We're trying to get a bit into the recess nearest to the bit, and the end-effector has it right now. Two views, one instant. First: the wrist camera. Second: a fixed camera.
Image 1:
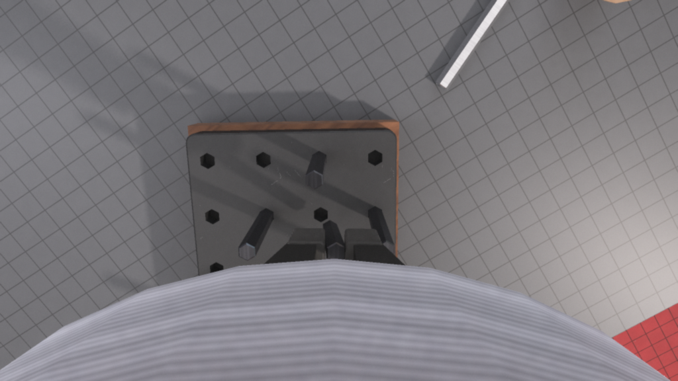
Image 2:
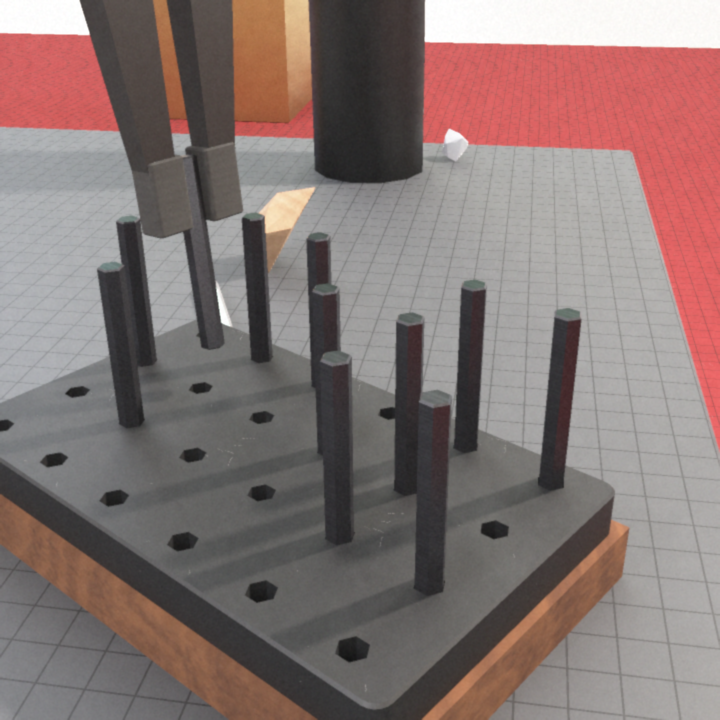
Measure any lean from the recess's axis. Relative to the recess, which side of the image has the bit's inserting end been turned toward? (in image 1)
Left

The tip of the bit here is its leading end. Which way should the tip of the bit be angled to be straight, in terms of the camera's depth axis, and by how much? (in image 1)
Toward the camera, 9.8°

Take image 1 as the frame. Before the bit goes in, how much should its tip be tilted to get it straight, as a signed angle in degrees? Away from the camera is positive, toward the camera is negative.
-9.8°

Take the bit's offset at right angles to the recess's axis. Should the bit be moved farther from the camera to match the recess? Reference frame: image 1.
No

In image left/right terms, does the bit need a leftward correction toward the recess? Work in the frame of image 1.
Yes

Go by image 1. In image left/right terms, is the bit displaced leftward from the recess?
No

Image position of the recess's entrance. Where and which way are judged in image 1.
[320, 214]

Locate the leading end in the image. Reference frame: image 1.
[329, 227]

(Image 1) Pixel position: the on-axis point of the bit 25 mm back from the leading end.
[332, 237]

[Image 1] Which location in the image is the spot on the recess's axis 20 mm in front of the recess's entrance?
[319, 228]

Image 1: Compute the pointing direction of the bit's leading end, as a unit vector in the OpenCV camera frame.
[-0.06, -0.06, 1.00]

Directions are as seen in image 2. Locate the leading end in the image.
[213, 346]

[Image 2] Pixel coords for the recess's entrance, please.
[200, 388]

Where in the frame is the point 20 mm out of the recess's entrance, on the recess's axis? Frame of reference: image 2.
[194, 326]

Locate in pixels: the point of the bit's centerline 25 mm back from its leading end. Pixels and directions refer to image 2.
[200, 261]

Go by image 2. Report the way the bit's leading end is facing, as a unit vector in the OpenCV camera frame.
[0.10, 0.94, 0.32]

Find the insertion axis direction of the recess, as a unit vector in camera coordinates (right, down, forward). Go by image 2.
[0.01, 0.88, 0.47]

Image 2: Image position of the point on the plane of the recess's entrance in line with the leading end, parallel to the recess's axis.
[216, 385]

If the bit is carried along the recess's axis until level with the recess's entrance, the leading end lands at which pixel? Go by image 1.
[330, 219]

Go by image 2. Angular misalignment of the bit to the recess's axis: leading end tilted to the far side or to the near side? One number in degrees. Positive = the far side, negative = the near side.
-9.5

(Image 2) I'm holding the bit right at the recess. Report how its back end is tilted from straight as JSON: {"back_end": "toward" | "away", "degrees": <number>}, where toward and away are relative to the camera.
{"back_end": "away", "degrees": 9.5}
